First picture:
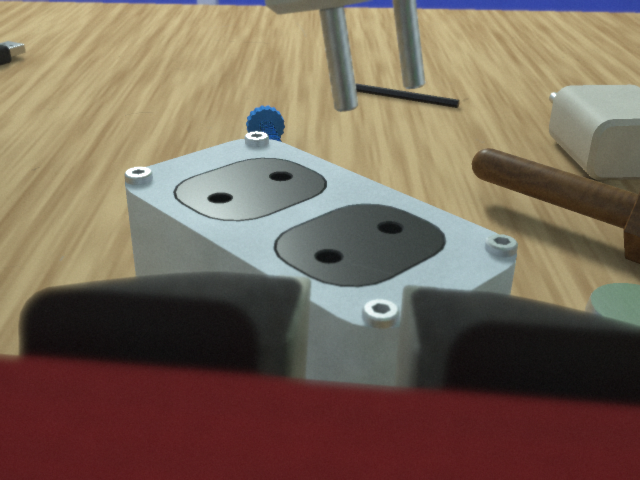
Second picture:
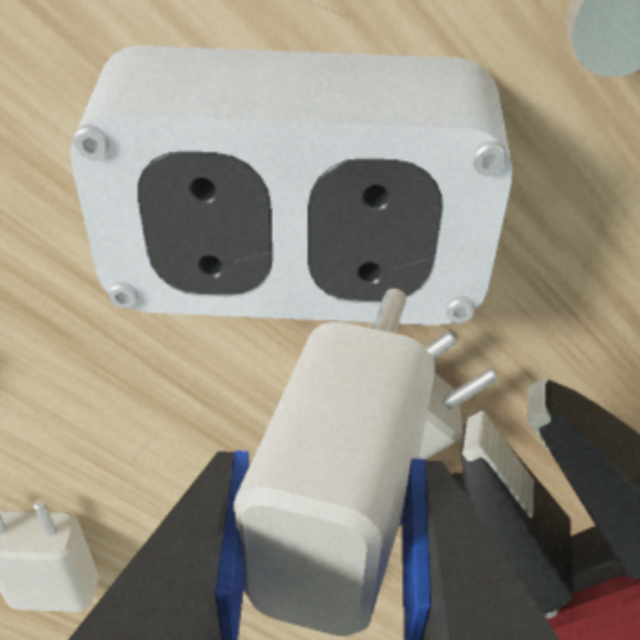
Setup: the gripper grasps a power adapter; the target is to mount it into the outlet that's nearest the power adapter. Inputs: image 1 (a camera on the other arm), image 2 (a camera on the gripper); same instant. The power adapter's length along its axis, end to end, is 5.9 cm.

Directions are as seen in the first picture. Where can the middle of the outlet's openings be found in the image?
[360, 241]

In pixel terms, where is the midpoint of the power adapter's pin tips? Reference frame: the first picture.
[382, 98]

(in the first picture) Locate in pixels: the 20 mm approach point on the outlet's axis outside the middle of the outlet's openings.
[365, 154]

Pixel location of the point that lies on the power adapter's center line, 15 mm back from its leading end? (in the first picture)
[371, 16]

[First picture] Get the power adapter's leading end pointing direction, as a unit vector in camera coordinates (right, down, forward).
[0.16, 0.93, 0.33]

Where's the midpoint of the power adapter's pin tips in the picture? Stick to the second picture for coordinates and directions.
[391, 336]

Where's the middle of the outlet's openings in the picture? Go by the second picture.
[372, 236]

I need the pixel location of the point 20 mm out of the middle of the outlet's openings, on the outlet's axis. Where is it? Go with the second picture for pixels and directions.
[372, 293]

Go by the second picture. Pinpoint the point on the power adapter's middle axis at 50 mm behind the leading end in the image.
[319, 531]

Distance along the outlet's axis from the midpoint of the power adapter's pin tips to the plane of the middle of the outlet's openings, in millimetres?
32.7 mm

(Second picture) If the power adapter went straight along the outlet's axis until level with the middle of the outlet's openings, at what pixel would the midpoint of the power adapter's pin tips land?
[390, 238]

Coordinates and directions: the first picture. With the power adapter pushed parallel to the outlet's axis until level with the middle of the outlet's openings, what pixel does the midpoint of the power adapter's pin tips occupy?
[373, 248]

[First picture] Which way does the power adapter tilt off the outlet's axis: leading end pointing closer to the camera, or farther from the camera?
Closer

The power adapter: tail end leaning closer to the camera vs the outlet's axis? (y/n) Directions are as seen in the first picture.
No

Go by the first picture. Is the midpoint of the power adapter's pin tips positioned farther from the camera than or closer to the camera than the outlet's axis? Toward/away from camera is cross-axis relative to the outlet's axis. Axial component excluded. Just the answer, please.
Closer

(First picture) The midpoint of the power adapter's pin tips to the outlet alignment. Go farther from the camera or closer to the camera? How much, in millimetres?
Farther, 2.8 mm
